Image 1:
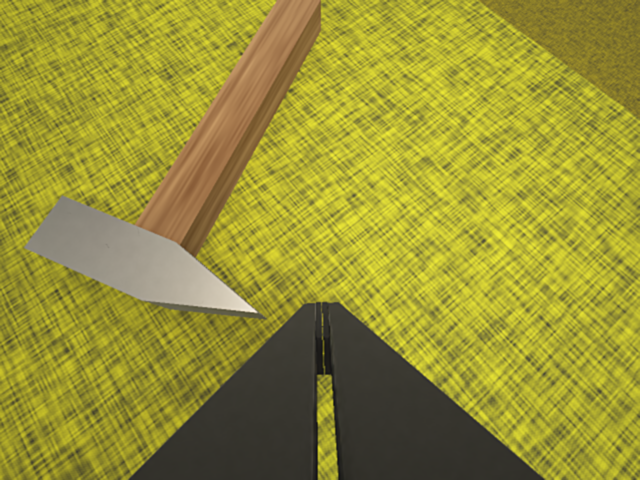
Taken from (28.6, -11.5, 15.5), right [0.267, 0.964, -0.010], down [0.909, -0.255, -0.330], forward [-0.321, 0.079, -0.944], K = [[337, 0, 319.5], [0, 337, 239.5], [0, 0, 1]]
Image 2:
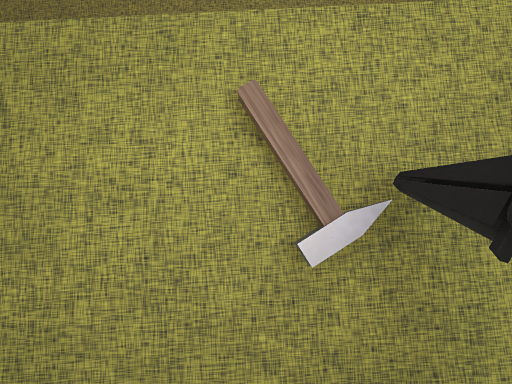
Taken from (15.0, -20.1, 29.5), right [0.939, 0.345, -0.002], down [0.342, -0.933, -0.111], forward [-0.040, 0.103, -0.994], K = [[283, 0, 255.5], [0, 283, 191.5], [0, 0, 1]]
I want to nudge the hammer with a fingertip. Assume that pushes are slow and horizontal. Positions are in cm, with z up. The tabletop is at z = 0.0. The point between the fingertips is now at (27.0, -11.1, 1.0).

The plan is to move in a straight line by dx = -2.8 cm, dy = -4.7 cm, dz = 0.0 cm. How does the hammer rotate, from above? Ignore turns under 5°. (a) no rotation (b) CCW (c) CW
c
